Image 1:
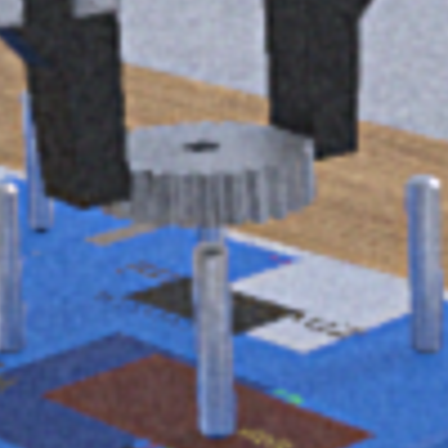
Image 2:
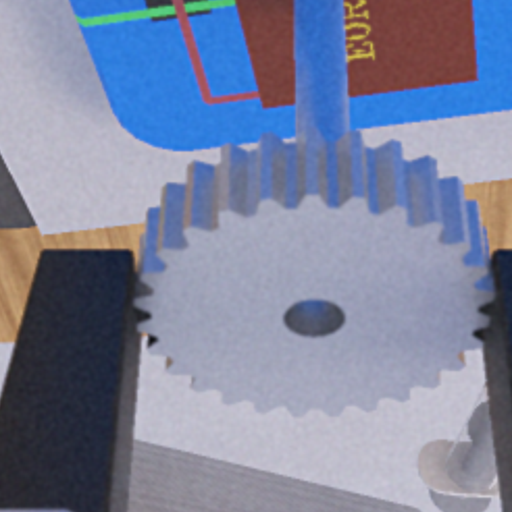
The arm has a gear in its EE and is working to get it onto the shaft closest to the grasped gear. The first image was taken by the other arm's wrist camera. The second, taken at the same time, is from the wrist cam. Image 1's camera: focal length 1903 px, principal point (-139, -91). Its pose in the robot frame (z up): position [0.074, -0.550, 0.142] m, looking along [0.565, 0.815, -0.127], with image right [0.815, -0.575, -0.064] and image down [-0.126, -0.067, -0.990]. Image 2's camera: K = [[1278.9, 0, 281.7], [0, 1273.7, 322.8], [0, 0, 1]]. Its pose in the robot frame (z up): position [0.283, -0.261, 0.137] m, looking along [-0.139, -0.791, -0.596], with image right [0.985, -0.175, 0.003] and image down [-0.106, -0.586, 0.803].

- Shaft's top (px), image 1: (209, 245)
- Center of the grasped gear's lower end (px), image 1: (203, 197)
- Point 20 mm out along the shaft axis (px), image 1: (204, 114)
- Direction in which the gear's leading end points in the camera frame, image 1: [0.08, 0.99, 0.11]
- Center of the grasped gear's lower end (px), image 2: (313, 253)
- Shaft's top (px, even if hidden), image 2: (324, 187)
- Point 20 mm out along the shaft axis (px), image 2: (329, 355)
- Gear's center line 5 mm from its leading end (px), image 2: (313, 294)
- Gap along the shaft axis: 7.7 mm
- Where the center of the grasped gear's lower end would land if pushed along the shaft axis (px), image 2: (311, 193)
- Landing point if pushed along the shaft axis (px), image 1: (206, 248)
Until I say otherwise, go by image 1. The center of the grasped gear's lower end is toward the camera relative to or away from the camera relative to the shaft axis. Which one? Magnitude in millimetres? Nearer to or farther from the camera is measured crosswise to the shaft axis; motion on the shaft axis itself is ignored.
Toward, 1.4 mm
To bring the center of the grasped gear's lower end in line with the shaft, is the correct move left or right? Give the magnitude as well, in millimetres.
Right, 0.5 mm
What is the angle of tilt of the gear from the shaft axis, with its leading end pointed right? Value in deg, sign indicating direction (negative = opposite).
1
